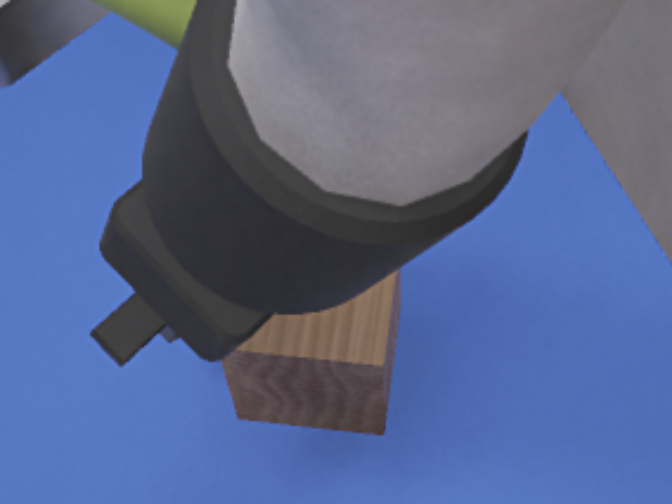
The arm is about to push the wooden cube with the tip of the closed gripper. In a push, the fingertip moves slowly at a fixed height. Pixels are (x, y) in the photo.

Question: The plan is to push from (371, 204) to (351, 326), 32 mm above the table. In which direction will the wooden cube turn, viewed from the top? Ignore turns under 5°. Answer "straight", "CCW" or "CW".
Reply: CW
